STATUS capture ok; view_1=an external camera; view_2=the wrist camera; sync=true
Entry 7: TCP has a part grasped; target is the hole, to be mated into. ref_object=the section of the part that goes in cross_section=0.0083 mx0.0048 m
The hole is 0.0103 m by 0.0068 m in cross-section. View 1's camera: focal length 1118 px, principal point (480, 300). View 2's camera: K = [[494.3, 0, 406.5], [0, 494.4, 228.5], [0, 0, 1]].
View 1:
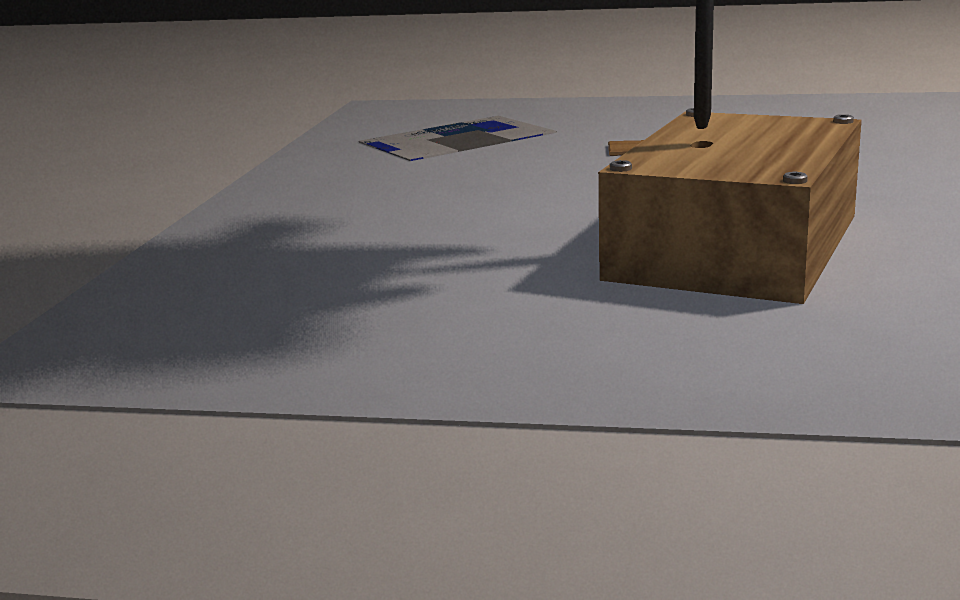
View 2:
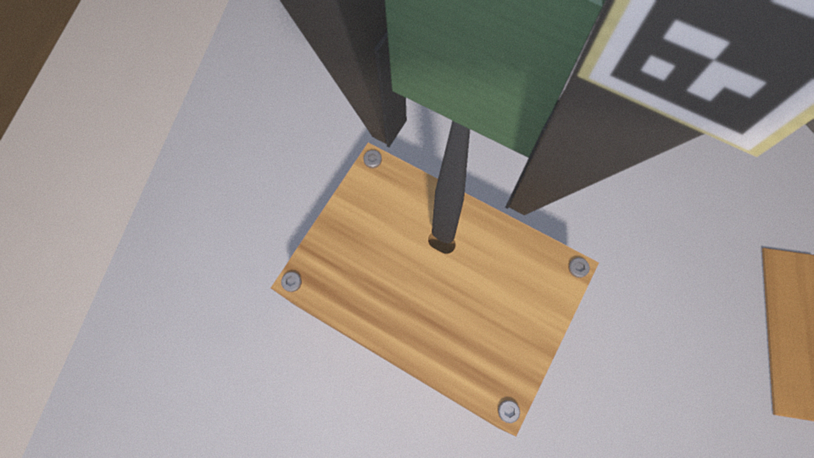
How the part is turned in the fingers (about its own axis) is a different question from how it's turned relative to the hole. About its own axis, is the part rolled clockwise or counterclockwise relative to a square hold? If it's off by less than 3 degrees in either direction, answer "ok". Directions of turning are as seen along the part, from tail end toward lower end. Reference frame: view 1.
ok

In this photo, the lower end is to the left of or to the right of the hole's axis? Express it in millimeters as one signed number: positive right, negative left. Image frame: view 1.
0

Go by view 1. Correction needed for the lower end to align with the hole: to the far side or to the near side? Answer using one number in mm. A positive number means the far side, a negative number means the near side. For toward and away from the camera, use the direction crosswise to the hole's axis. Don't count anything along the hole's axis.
0
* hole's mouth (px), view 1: (701, 144)
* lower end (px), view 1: (702, 127)
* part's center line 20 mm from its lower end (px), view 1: (703, 67)
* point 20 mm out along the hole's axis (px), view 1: (703, 85)
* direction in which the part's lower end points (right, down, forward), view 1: [0.05, 0.93, 0.36]
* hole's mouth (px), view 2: (441, 242)
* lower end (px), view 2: (442, 237)
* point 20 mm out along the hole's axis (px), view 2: (444, 224)
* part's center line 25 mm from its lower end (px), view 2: (446, 212)
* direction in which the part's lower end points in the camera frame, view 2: [0.02, 0.31, 0.95]
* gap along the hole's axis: 6 mm
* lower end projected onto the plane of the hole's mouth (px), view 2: (441, 242)
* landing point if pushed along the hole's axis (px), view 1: (701, 144)
